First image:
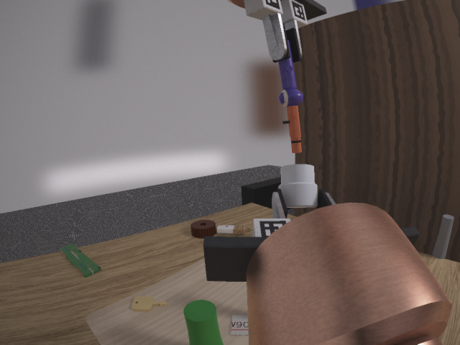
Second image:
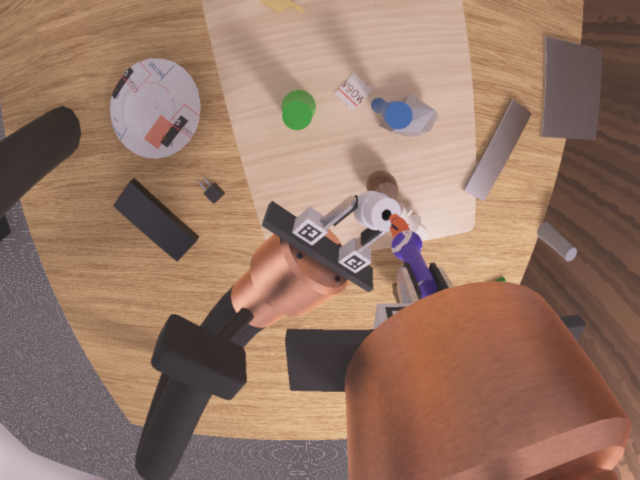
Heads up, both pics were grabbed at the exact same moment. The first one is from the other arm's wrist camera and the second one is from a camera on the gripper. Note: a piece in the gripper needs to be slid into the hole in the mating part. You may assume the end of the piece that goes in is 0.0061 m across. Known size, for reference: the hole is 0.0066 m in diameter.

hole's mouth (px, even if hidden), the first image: [297, 167]
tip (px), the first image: [296, 152]
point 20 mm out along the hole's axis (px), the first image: [295, 136]
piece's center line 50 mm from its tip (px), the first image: [287, 71]
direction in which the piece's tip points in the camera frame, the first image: [0.13, 0.97, 0.19]
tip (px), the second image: [394, 218]
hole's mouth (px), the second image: [386, 215]
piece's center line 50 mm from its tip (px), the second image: [414, 263]
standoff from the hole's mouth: 9.4 mm
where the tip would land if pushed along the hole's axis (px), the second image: [386, 215]
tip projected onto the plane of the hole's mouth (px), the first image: [297, 167]

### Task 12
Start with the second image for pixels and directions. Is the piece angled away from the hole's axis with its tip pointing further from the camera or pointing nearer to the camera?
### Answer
further

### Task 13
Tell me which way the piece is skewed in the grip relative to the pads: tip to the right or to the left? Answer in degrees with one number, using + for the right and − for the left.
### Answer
0

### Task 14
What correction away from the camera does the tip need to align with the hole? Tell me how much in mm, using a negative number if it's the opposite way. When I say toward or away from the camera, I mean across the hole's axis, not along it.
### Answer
0.0

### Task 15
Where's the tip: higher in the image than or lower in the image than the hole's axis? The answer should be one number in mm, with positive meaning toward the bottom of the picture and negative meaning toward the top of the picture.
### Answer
+0.1

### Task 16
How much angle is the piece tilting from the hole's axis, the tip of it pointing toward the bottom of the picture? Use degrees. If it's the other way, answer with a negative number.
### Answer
-17

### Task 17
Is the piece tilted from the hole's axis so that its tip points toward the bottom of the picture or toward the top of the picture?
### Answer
up

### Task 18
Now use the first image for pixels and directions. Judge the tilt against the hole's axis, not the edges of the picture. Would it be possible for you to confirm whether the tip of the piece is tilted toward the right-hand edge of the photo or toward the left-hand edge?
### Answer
It is tilted toward the right-hand edge.

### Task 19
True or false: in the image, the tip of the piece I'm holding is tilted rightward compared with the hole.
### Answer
True
